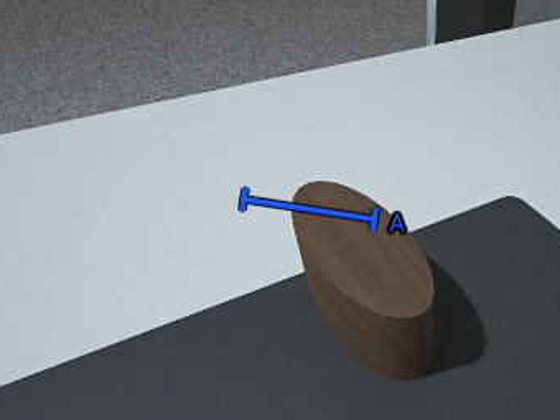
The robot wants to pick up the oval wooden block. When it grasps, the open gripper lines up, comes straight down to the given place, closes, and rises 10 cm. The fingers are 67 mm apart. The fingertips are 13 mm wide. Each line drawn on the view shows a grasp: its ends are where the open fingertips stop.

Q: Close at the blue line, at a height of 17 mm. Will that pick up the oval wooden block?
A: No.
